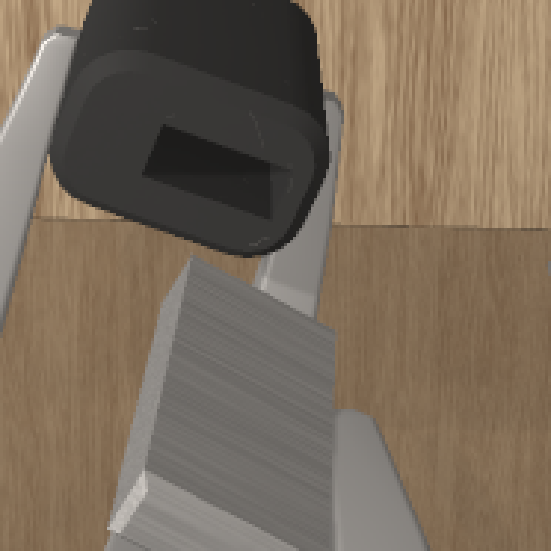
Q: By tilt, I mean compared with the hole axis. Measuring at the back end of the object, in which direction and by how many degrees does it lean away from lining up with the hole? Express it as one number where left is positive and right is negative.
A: +4°

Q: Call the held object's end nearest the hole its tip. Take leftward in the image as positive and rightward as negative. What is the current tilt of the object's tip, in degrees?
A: -4°

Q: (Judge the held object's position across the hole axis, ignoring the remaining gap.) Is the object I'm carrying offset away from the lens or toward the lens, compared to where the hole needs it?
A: It's offset toward the lens.

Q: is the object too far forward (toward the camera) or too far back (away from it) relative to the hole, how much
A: too far forward, 4.9 mm

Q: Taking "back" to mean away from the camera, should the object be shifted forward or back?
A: back

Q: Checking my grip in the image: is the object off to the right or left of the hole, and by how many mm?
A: Right, 3.6 mm

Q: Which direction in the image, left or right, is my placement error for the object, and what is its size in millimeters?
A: Right, 3.6 mm

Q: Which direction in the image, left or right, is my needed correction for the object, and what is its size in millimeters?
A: Left, 3.6 mm

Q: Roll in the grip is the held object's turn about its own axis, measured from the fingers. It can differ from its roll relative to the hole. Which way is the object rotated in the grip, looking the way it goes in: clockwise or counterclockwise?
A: clockwise

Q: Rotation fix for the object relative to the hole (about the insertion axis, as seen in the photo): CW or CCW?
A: CCW

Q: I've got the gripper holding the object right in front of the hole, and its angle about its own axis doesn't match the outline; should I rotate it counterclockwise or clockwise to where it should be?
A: Rotate it 7° counterclockwise.

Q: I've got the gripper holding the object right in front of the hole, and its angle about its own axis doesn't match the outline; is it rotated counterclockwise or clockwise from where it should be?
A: It's rotated 7° clockwise from where it should be.

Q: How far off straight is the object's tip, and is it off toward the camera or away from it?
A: 2°, away from the camera

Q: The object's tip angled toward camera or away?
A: away

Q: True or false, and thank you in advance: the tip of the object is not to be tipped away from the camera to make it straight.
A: True
